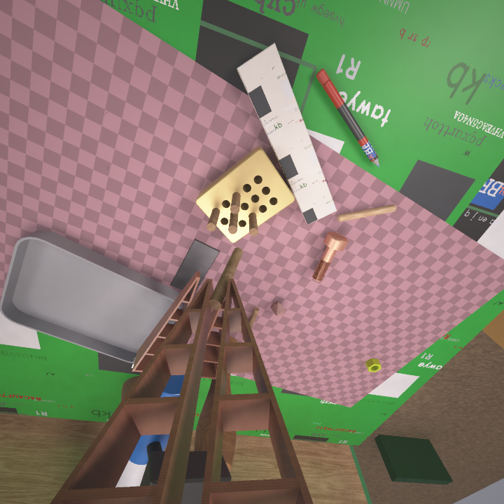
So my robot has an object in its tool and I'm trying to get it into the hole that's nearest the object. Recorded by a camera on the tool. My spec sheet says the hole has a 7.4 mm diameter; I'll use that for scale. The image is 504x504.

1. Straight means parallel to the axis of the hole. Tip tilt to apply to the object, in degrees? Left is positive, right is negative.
+10.9°
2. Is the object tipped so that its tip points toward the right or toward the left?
Its tip points toward the right.
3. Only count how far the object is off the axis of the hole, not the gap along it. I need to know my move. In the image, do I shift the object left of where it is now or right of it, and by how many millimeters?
Right of it, 2.7 mm
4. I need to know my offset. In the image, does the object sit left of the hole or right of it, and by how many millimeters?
Left of it, 2.7 mm
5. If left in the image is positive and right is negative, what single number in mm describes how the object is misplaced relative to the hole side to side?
+2.7 mm
